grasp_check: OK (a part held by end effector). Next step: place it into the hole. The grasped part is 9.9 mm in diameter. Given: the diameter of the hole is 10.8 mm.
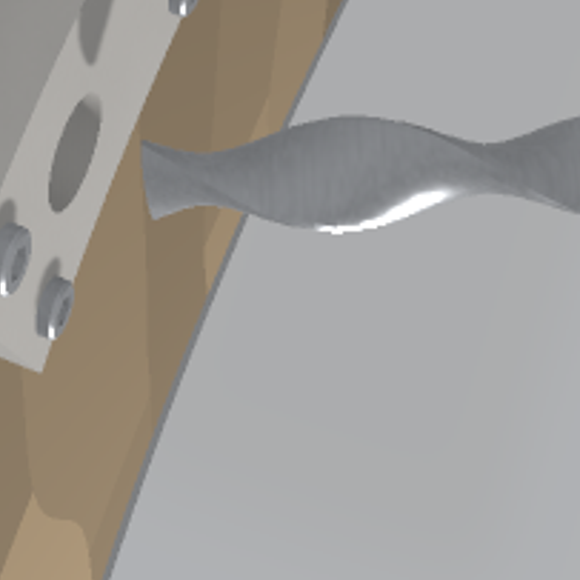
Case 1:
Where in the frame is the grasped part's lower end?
(148, 180)

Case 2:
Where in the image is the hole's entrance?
(75, 152)

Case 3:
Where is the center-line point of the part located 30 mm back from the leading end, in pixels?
(491, 168)

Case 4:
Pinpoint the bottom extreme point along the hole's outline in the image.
(56, 213)

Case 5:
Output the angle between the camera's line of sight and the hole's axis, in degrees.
72°

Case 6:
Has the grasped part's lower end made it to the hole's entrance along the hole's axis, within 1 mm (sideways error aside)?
No

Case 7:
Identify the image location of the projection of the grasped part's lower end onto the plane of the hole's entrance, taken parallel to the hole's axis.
(74, 153)

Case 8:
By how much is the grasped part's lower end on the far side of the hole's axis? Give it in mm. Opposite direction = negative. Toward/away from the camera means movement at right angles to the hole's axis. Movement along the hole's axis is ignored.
0

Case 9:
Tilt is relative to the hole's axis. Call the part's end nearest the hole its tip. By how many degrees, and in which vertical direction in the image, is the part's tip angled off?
21° down

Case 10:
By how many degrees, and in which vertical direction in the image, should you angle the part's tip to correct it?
21° up

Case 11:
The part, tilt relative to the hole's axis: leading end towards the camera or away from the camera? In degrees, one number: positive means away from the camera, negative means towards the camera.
-5

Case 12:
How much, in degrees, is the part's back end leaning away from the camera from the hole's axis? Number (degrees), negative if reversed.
+5
